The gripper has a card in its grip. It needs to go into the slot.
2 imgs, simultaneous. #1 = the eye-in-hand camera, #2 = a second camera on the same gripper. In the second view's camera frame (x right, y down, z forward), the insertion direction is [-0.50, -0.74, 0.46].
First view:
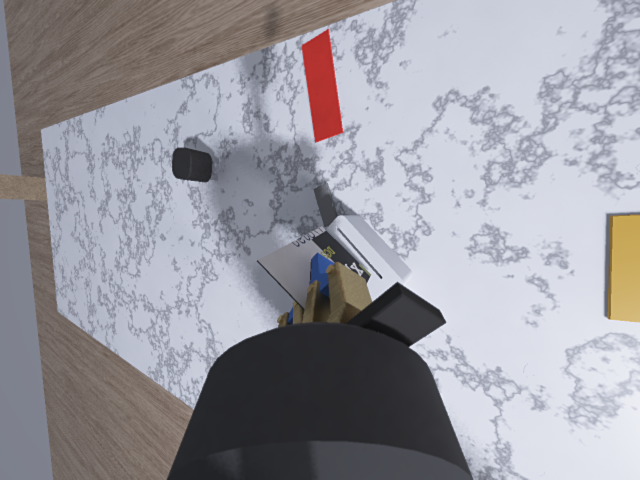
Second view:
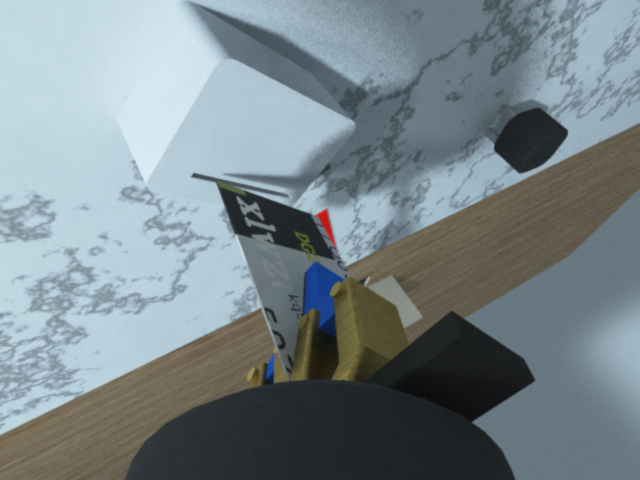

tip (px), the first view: x=346, y=250
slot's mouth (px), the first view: x=358, y=251
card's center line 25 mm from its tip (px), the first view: x=336, y=260
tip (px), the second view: x=271, y=200
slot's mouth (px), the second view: x=247, y=187
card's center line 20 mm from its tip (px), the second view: x=287, y=233
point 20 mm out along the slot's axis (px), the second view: x=268, y=220
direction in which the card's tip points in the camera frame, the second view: [-0.37, -0.70, 0.61]
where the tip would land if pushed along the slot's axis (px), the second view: x=261, y=184
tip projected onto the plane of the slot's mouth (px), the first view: x=351, y=248
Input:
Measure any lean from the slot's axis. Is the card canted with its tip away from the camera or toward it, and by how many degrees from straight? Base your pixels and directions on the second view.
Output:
Tip away from the camera, 10°
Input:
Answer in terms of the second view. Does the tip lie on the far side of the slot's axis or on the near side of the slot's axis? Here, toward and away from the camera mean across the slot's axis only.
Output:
far side
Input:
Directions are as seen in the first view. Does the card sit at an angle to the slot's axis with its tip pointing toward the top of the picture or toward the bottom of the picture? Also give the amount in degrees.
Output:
11° up
